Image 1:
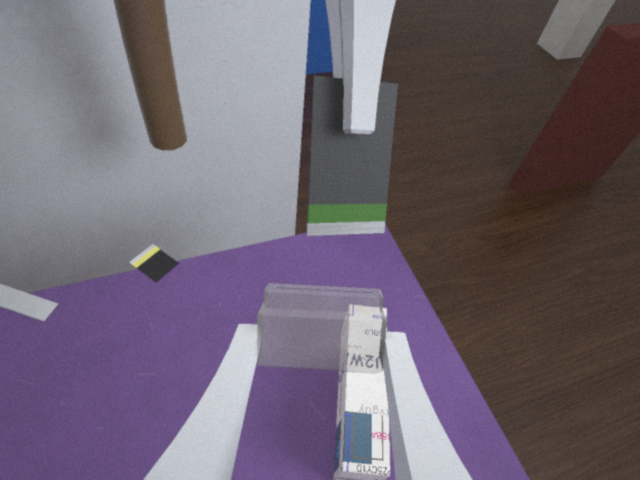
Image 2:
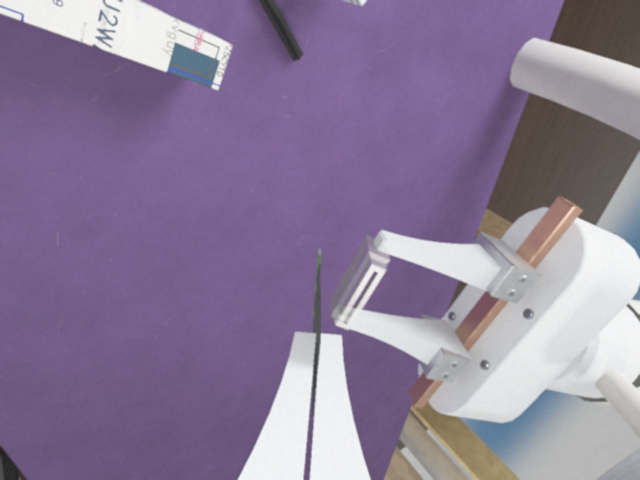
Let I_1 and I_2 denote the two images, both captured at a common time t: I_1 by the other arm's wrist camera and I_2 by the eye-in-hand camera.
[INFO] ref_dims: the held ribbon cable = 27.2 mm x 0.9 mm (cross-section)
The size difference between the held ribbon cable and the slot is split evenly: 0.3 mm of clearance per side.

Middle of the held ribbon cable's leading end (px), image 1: [346, 233]
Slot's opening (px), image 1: [323, 289]
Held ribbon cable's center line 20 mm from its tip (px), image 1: [350, 172]
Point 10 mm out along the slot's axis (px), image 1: [325, 255]
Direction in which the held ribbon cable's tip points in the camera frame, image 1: [-0.05, 0.96, 0.27]
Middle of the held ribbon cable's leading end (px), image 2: [316, 282]
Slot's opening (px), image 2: [359, 299]
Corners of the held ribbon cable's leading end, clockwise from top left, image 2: [318, 249], [320, 249], [315, 312], [313, 311]
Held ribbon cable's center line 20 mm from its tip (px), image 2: [316, 315]
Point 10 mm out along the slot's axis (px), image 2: [360, 313]
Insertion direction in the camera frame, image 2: [0.03, -0.44, 0.90]
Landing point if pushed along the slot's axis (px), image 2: [318, 265]
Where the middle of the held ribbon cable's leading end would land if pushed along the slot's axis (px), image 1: [344, 269]

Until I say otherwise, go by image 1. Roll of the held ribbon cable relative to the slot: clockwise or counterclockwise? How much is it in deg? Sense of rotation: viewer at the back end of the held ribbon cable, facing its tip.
21° counterclockwise

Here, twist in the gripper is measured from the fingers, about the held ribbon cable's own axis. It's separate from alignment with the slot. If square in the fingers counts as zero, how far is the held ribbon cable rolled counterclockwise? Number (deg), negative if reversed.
0

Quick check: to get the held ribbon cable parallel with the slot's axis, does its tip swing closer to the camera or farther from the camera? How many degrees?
3° closer

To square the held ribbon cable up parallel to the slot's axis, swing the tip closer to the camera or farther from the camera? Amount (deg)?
3° closer

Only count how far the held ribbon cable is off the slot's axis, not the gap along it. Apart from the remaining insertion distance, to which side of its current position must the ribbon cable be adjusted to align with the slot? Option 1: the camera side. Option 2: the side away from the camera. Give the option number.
1

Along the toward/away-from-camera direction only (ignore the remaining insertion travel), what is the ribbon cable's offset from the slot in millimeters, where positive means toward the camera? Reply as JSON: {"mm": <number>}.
{"mm": -22}
